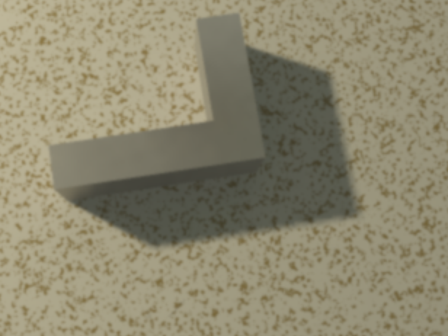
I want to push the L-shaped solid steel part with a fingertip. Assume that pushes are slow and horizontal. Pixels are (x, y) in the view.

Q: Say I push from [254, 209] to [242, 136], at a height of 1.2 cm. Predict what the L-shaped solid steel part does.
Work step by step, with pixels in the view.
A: In the view, it goes mostly up.
The center of mass is at [180, 131].
The push's line passes right of the center of mass.
Pushing up, right of the center of mass, turns it counterclockwise.
Answer: It slides, and turns counterclockwise by about 20° (seen from above).
